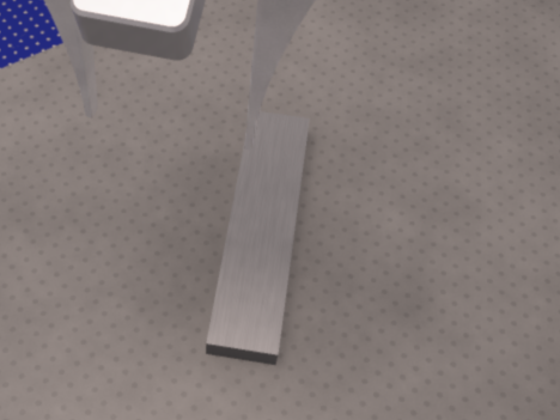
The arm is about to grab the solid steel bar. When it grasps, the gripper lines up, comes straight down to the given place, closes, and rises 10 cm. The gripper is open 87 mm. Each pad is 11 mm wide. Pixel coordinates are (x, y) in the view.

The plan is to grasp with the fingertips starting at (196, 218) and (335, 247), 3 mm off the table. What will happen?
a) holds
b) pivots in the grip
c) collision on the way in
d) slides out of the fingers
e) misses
a
